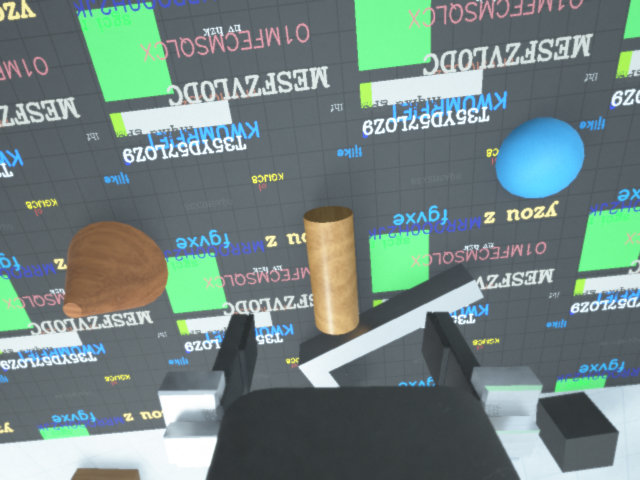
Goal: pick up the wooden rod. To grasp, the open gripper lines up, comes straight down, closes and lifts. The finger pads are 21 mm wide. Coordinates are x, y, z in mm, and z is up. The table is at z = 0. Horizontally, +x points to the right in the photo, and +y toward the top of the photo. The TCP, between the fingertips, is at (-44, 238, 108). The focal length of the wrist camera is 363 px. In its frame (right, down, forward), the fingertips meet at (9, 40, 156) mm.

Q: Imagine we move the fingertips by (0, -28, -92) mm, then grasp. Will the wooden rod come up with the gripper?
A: Yes.

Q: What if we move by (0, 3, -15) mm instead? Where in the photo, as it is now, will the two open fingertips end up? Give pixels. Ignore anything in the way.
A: (260, 309) and (415, 307)

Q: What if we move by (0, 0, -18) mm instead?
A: (261, 309) and (412, 307)

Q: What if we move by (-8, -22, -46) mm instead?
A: (256, 315) and (383, 313)

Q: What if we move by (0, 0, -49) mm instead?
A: (269, 277) and (399, 276)
